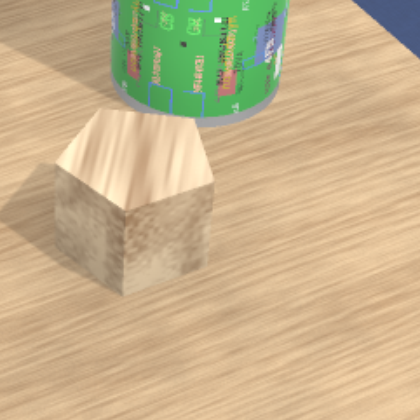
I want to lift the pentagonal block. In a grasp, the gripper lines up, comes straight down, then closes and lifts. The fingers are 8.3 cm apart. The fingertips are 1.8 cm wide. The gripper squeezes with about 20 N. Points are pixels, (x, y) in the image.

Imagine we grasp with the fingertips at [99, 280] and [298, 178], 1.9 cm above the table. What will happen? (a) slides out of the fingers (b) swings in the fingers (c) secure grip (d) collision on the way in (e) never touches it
c
